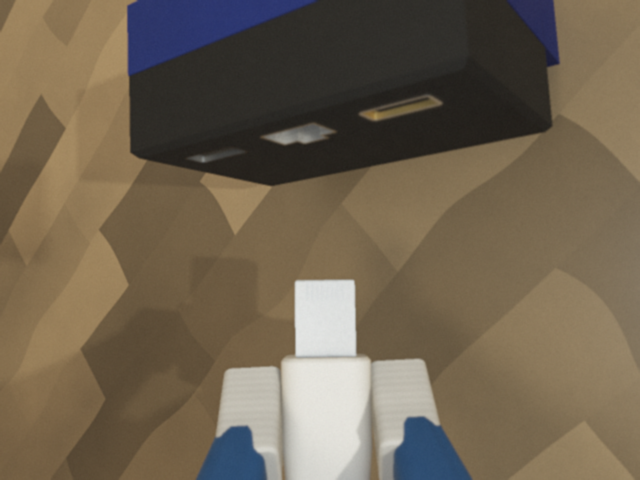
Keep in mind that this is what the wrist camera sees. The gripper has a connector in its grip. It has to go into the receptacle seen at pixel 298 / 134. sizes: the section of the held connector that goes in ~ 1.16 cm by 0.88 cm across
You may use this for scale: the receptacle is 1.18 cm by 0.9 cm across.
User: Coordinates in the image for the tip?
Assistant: (324, 281)

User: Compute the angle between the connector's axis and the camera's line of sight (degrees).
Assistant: 87°

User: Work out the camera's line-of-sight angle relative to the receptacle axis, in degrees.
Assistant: 74°

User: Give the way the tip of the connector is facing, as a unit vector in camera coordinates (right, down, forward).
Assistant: [-0.02, -0.99, 0.12]

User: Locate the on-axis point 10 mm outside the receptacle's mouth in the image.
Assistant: (300, 186)

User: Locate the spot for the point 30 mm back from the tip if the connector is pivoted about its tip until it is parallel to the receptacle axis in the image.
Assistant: (332, 433)

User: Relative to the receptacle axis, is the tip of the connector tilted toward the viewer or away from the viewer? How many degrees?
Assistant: 0°

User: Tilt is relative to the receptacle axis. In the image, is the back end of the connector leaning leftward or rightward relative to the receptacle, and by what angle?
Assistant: Leftward, 2°

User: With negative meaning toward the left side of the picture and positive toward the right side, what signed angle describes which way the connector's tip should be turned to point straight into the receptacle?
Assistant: -2°

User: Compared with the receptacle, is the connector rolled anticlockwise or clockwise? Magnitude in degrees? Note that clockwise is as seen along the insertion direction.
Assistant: clockwise, 35°

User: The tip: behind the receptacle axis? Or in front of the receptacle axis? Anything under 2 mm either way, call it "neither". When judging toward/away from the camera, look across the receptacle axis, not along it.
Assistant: behind

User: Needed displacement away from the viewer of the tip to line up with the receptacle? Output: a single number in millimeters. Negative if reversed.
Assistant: -12

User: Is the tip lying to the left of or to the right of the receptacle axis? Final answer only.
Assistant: right

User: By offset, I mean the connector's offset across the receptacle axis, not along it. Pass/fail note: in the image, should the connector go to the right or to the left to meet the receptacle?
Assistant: To the left

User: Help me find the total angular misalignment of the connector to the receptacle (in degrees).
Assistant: 2°
